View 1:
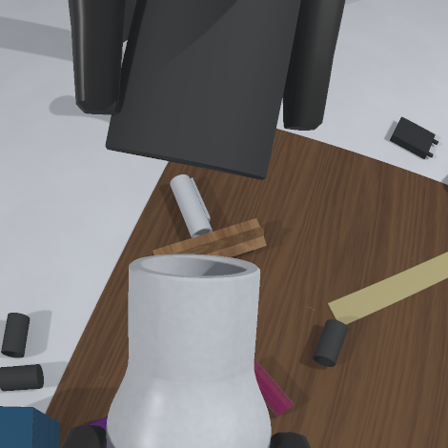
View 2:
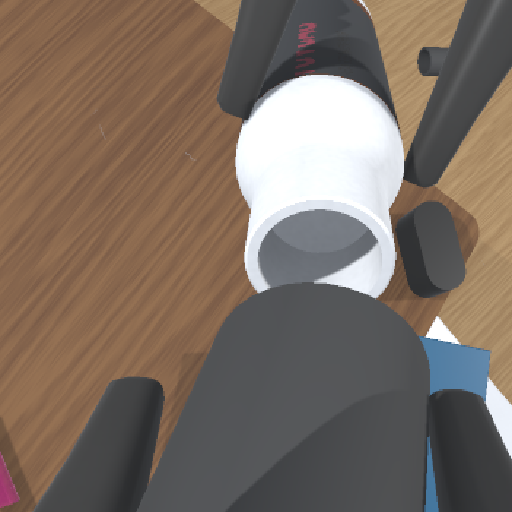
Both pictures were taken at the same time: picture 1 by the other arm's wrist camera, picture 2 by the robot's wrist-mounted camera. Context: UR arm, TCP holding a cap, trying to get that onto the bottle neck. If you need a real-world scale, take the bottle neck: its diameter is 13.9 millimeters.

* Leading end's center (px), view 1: (185, 163)
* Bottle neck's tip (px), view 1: (194, 264)
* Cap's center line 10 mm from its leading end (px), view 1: (203, 76)
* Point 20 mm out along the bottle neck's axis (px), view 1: (201, 74)
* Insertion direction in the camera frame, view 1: [-0.04, 0.98, 0.18]
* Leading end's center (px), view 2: (320, 372)
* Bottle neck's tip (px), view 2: (320, 262)
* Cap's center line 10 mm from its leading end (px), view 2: (300, 458)
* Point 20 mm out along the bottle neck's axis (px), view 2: (320, 427)
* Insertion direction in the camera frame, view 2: [0.01, -0.41, 0.91]
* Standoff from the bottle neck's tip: 10.6 mm
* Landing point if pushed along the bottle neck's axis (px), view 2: (320, 294)
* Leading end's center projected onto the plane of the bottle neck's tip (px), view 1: (182, 258)

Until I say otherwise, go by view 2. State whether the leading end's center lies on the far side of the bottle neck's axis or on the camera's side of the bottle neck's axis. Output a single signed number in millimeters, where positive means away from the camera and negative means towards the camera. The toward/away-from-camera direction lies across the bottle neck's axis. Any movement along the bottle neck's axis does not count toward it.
3.6

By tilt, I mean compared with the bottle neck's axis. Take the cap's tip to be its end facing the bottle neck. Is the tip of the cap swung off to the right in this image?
Yes.

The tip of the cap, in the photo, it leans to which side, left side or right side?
right

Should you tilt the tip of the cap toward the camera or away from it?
toward

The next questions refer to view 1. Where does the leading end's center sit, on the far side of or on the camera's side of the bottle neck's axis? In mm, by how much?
3.4 mm to the far side

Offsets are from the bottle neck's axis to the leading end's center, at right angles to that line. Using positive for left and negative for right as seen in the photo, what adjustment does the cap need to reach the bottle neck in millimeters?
-1.4 mm

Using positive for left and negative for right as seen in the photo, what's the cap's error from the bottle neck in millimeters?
+1.4 mm
